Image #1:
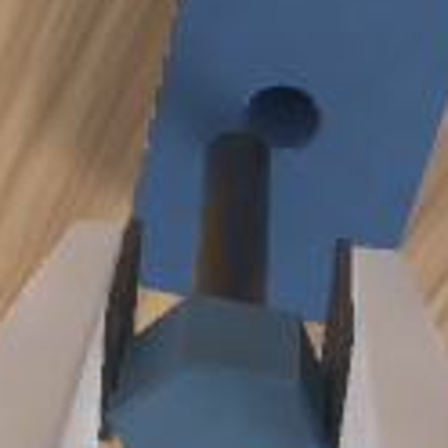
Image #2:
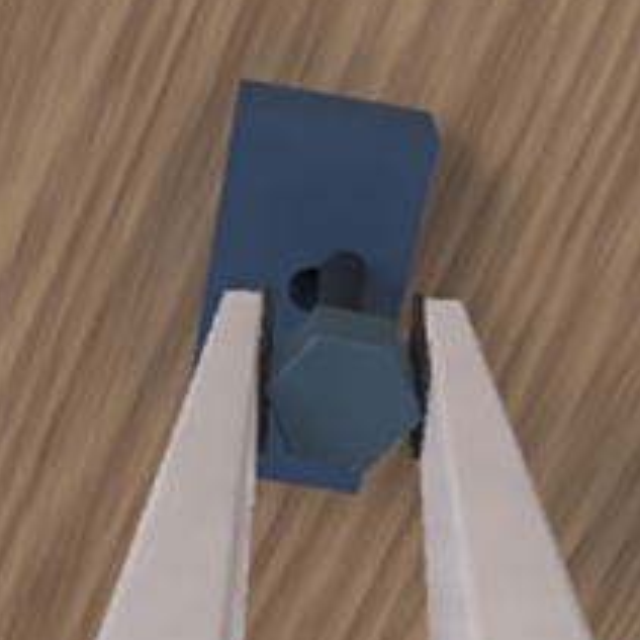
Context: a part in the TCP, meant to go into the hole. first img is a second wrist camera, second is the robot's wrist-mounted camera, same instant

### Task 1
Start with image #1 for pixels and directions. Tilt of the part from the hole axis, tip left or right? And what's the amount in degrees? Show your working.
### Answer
Tip at (237, 156)
30 mm back along its center line: (223, 381)
If it were straight, that would be at (214, 372)
The difference has a component of 9.4 px right
At about 13.17 px/mm, that's 9.4 / 13.17 = 0.7 mm
Its rear end leans asin(0.7 / 30) = 1° that way, so its tip points left
=> 1° left
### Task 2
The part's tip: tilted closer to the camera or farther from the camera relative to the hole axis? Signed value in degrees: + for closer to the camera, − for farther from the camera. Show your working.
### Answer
Tip at (237, 156)
30 mm back along its center line: (223, 381)
If it were straight, that would be at (214, 372)
The difference has a component of 8.0 px farther from the camera
At about 9.54 px/mm, that's 8.0 / 9.54 = 0.8 mm
Its rear end leans asin(0.8 / 30) = 2° that way, so its tip points closer to the camera
=> 2
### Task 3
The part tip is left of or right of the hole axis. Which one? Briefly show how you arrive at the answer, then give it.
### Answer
Tip at (237, 156), hole at (281, 119)
Gap along the axis ≈ 1.5 mm
Pushed straight in, it lands at (238, 147)
Its miss has a component of 40.3 px left
Scale that way ≈ 10.8 px/mm
Offset = 40.3 / 10.8 = 3.7 mm
=> Left
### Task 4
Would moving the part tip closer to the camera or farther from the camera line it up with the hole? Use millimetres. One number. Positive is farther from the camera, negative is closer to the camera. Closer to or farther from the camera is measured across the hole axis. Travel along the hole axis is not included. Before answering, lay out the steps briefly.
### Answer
Image #1: tip at (237, 156), hole at (281, 119)
Image #2: tip at (345, 272), hole at (315, 291)
Let g be the gap along the axis, d the offset away from image #1's camera, and s the offset to the right in image #1
s ≈ -3.7 mm
In image #1 it looks 3.7 mm out along the axis: 0.54 g + 0.84 d + 0.02 s = 3.7
In image #2 it looks -2.5 mm out along the axis: 0.42 g - 0.91 d - 0.02 s = -2.5
Solving: g = 1.5 mm, d = 3.5 mm
=> -3.5
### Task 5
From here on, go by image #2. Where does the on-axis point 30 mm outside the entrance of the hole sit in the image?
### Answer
(314, 404)
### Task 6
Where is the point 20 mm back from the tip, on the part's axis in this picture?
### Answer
(344, 338)
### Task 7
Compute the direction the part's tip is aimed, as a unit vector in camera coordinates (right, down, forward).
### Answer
[0.04, -0.35, 0.93]
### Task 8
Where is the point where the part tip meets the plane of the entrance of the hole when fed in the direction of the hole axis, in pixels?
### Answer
(345, 267)
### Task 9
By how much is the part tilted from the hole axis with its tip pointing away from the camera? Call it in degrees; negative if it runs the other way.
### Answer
2
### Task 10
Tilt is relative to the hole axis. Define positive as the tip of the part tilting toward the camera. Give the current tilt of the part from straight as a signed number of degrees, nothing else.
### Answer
-2
